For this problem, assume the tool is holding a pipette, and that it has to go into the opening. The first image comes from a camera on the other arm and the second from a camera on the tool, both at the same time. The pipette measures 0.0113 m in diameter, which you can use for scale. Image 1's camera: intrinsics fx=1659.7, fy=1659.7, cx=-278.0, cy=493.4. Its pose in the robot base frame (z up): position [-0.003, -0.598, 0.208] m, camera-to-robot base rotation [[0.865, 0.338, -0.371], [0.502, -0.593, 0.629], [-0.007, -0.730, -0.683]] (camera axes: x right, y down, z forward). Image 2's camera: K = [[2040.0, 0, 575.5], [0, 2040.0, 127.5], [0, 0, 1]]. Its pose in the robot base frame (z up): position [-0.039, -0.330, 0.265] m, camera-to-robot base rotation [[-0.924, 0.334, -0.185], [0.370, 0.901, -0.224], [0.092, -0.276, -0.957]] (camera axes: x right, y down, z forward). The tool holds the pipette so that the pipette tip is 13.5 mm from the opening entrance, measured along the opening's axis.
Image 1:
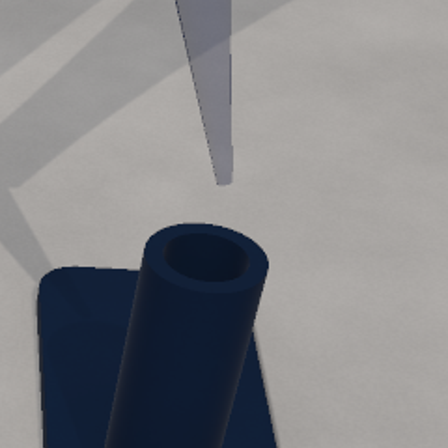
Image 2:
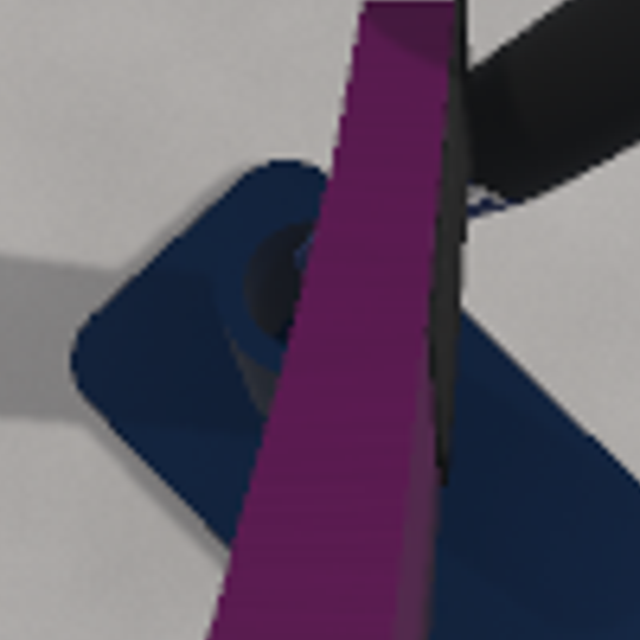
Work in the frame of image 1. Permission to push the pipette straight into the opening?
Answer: Not yet. Tilt the pipette's back end 18° right and 11° closer to the camera, pivoting on its bottom. Then guide it straight in.
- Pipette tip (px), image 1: (224, 183)
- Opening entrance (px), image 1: (206, 257)
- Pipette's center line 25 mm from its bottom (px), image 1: (205, 20)
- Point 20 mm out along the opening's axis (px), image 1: (231, 146)
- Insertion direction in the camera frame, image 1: [0.01, 0.73, 0.68]
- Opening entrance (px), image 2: (308, 284)
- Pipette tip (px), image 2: (304, 260)
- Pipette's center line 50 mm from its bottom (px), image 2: (522, 122)
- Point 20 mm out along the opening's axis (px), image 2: (301, 241)
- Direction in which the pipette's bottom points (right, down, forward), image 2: [-0.45, 0.26, 0.86]
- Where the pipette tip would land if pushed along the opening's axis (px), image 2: (308, 288)
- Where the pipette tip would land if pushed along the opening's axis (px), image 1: (207, 256)

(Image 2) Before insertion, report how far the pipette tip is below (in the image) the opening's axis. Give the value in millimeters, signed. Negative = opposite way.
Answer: 0.4
